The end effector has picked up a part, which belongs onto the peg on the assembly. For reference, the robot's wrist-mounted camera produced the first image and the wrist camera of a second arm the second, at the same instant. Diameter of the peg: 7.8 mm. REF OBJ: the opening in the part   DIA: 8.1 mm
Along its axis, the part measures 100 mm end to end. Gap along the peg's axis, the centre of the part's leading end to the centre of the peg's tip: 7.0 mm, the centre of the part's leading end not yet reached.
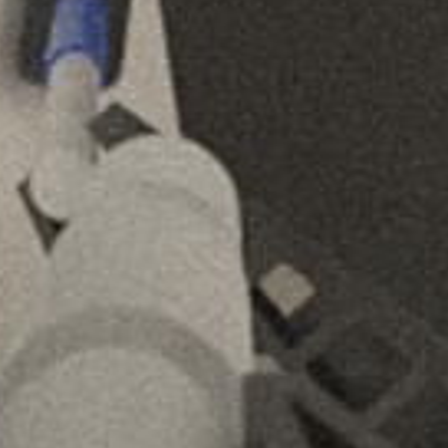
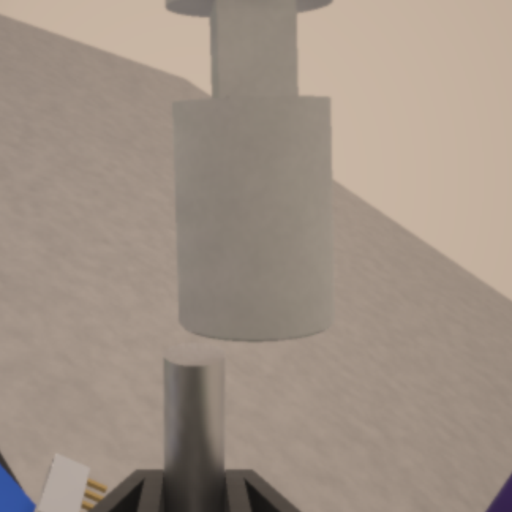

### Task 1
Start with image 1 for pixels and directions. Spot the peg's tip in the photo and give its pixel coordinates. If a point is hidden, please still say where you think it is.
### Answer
(64, 185)
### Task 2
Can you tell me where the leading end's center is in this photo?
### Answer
(158, 214)
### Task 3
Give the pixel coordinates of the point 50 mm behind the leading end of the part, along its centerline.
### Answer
(134, 357)
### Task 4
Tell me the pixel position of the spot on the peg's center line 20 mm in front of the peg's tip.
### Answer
(59, 234)
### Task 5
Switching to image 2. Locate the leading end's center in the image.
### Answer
(256, 321)
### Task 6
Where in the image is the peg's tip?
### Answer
(194, 354)
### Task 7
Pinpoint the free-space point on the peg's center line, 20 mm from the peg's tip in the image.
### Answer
(194, 195)
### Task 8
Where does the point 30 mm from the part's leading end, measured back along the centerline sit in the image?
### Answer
(249, 52)
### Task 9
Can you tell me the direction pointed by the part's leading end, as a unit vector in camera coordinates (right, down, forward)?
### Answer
[0.03, 1.00, 0.06]
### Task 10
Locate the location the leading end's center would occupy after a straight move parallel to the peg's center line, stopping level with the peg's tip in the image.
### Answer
(255, 380)
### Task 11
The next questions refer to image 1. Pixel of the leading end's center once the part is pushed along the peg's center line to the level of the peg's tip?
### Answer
(156, 198)
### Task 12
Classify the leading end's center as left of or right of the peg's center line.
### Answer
right
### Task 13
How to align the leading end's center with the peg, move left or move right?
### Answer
left
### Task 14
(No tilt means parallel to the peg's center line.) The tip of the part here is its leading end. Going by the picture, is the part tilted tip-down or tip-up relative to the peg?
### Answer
tip-down
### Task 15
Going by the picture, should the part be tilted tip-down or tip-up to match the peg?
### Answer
tip-up
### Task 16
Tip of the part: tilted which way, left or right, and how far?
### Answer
4° to the right
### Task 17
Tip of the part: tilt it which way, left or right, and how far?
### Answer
4° to the left
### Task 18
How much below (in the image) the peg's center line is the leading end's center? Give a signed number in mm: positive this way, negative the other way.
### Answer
1.5
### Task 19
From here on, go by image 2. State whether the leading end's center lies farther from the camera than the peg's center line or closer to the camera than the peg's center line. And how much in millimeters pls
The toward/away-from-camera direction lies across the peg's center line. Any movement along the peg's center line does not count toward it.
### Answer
closer, 7.7 mm
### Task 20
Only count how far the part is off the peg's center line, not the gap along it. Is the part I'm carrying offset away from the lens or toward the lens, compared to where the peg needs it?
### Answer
It's offset toward the lens.
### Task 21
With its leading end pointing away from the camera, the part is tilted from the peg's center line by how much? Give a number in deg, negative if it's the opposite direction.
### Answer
-5
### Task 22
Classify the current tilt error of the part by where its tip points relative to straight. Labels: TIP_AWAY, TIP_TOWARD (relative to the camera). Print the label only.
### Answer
TIP_TOWARD
